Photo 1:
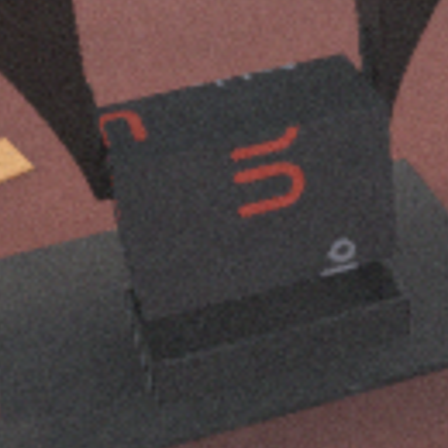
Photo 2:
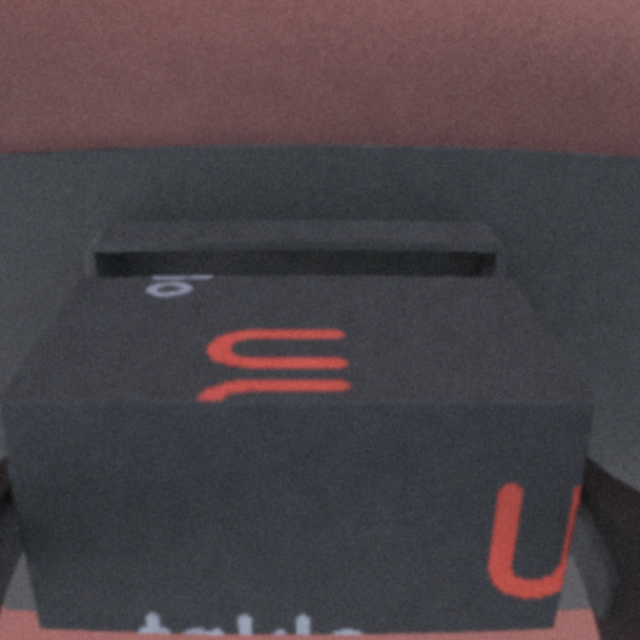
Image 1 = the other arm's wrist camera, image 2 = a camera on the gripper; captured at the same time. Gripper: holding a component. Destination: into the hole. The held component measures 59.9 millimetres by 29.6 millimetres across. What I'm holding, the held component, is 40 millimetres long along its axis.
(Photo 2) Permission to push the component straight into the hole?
Yes. It's lined up and straight, so push it straight in.
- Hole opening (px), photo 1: (262, 293)
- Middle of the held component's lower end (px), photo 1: (256, 255)
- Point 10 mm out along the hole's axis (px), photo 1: (257, 259)
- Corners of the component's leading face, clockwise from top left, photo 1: (122, 253), (356, 195), (398, 257), (145, 323)
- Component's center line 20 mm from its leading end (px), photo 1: (246, 182)
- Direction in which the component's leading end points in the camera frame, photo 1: [0.04, 0.83, 0.56]
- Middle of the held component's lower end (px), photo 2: (296, 373)
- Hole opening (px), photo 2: (295, 344)
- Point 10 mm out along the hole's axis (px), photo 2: (295, 370)
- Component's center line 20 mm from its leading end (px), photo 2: (296, 439)
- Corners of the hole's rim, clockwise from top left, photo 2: (94, 252), (496, 252), (480, 431), (110, 431)
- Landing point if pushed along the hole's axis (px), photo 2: (296, 344)
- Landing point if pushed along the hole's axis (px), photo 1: (262, 293)
